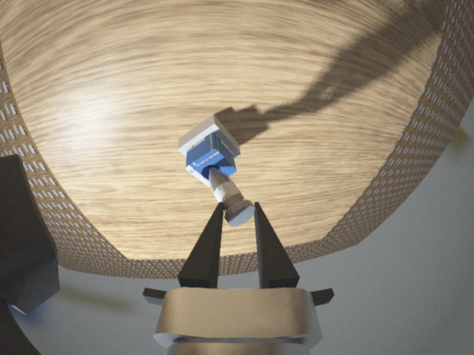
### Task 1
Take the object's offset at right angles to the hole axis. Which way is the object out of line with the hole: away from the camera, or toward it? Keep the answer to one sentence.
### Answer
It is out of line toward the camera.
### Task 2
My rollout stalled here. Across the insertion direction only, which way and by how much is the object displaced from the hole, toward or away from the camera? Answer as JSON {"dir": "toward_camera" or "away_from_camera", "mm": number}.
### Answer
{"dir": "toward_camera", "mm": 9}
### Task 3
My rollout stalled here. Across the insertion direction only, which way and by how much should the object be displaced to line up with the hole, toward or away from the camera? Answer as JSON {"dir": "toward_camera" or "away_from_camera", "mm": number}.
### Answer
{"dir": "away_from_camera", "mm": 9}
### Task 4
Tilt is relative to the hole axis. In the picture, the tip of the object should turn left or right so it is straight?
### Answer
right
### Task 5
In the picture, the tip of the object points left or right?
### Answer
left
